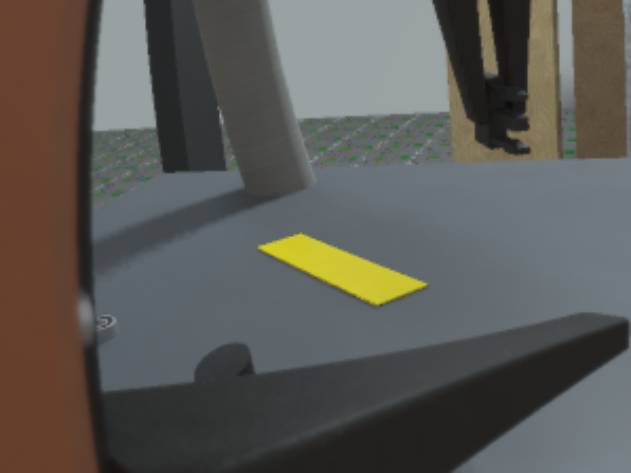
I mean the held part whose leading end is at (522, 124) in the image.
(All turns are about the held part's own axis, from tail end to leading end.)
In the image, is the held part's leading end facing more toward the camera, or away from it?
toward
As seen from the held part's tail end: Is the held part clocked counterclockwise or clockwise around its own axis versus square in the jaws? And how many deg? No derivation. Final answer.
6° counterclockwise
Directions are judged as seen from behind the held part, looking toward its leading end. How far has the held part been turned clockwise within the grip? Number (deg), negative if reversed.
-6
